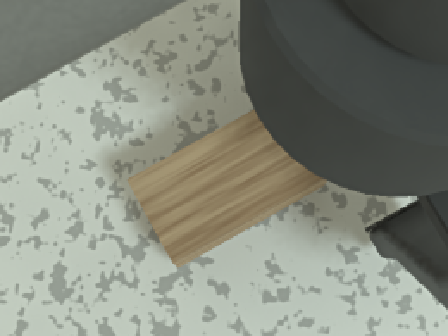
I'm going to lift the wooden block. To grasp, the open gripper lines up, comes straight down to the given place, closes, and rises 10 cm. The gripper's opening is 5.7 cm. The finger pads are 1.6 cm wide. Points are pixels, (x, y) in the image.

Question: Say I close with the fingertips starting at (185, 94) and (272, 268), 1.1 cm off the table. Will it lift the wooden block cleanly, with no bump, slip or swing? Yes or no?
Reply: Yes
